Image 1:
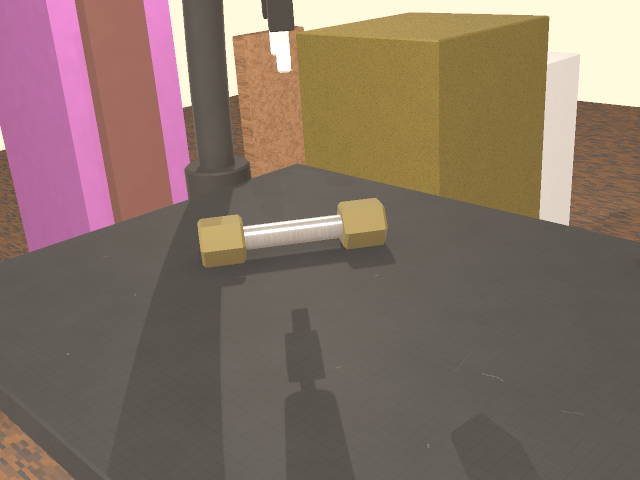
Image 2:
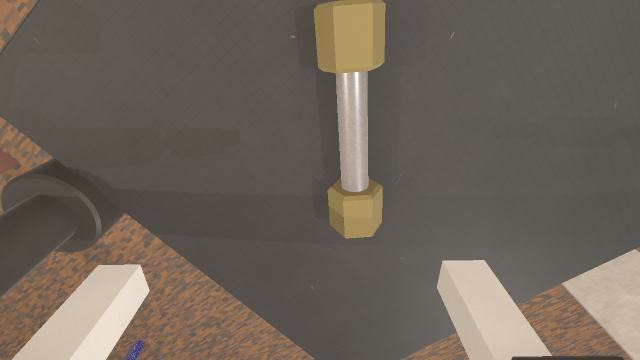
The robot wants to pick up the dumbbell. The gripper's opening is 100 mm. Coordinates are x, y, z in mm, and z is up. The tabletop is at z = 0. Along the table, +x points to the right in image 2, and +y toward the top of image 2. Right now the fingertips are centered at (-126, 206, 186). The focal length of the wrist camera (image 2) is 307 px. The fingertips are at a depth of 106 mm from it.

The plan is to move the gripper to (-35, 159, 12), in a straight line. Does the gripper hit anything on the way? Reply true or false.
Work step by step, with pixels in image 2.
Path of the gripper's tip: (292, 272) to (407, 174)
Height above the table: 186 mm to 12 mm
After 184 mm, a finger hits the dumbbell at (345, 173).
Answer: true
